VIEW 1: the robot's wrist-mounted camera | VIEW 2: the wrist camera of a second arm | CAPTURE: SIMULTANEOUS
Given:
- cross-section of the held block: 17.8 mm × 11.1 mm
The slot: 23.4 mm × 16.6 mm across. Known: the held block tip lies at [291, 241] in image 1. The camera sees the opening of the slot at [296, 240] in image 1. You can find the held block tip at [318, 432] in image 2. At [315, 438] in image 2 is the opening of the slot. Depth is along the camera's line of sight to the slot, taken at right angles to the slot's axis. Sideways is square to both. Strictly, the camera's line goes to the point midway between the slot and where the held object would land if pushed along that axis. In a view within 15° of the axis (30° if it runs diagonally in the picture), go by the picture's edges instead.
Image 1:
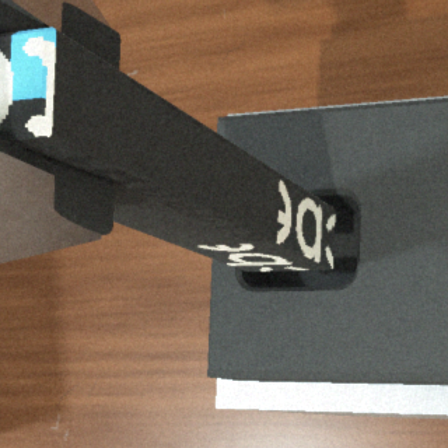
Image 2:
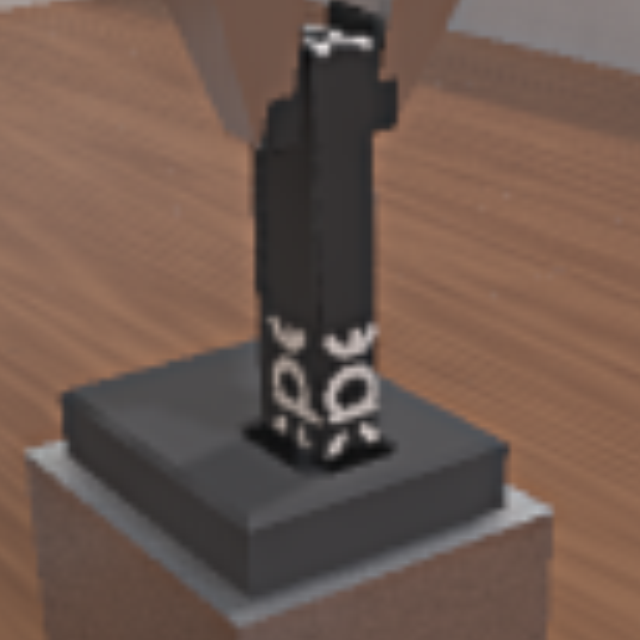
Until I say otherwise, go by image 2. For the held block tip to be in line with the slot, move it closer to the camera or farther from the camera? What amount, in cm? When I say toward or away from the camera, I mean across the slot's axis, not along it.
0.03 cm farther
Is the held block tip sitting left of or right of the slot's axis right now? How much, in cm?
0.05 cm right
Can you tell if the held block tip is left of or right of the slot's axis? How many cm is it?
0.05 cm right
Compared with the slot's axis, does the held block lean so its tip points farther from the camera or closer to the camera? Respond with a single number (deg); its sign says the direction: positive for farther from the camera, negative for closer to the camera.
0
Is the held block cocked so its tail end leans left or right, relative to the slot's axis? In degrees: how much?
0°
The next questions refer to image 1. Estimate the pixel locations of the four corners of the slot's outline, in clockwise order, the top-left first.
[241, 198], [357, 192], [354, 285], [238, 287]
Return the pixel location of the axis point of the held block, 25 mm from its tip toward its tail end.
[209, 200]
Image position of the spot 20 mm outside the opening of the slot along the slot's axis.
[234, 210]
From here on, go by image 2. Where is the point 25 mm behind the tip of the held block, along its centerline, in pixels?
[314, 286]
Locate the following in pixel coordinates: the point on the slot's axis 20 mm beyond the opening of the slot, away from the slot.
[312, 322]
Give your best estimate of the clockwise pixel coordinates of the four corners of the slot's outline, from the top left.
[233, 426], [317, 402], [400, 449], [313, 477]
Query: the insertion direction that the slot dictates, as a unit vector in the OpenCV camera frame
[0.02, 0.92, 0.39]
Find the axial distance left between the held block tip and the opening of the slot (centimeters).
0.10
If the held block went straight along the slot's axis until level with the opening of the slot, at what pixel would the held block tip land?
[318, 438]
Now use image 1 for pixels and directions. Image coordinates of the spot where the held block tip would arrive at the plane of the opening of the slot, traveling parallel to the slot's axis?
[294, 242]
